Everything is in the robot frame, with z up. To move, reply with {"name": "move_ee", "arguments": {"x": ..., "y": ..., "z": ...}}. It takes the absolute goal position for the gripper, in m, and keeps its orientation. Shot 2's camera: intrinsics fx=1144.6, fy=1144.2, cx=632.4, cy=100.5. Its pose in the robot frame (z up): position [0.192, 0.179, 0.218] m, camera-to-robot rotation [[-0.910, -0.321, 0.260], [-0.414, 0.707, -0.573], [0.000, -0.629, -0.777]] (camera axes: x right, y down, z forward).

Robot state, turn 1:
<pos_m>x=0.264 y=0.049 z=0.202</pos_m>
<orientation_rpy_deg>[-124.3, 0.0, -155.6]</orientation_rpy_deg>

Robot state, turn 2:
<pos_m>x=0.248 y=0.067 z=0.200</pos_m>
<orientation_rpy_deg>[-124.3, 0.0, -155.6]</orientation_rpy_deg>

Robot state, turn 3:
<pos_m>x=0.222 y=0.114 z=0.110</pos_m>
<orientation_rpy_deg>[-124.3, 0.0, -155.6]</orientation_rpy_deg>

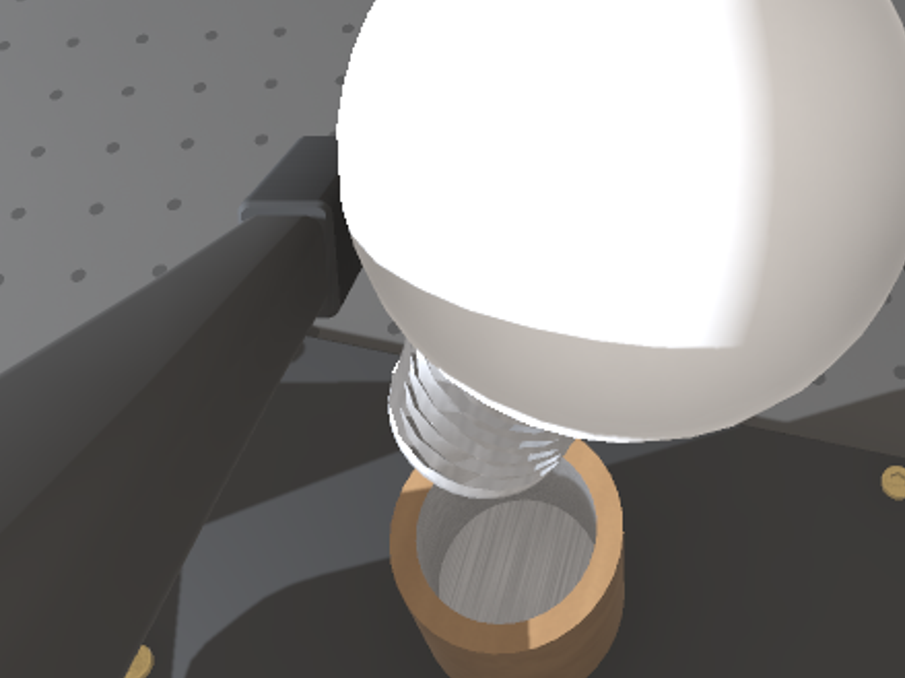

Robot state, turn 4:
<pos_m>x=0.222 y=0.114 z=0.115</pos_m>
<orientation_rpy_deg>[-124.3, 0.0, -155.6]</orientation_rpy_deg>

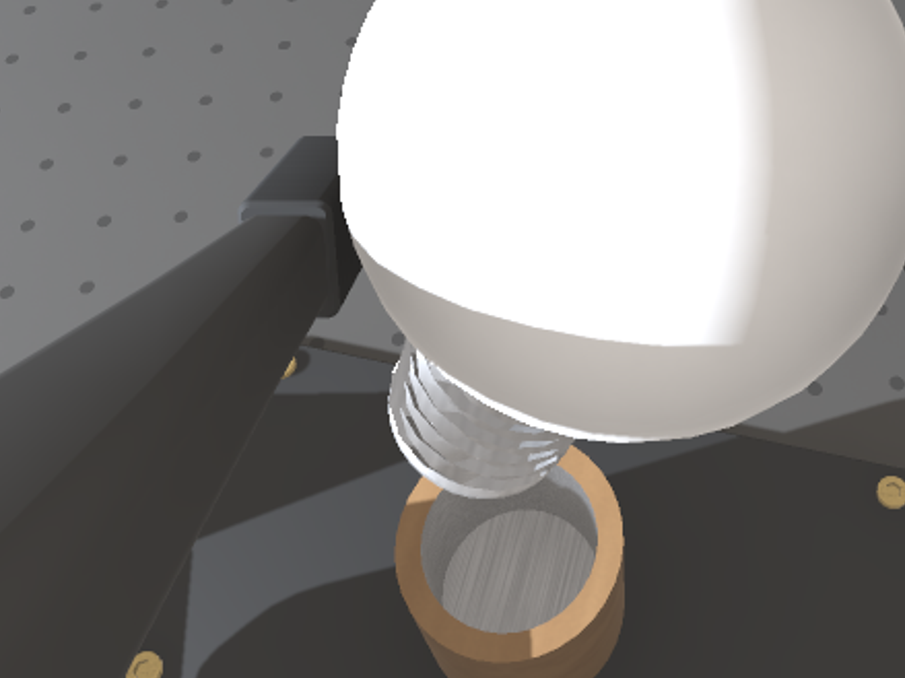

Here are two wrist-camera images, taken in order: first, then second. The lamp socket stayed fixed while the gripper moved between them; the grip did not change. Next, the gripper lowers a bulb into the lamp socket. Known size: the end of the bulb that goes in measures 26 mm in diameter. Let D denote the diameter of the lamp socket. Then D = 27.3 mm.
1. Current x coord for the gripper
0.222 m
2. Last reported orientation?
[-124.3, 0.0, -155.6]
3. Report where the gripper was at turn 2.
x=0.248 y=0.067 z=0.200
